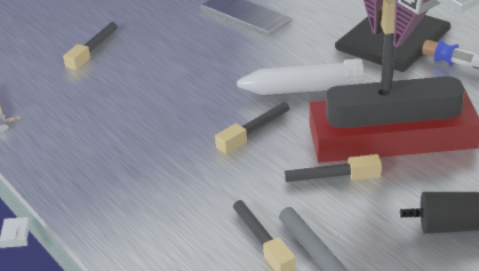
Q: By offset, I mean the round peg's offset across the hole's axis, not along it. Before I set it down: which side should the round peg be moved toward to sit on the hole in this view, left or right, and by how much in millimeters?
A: Left, 1.3 millimeters
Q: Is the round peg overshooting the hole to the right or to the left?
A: right
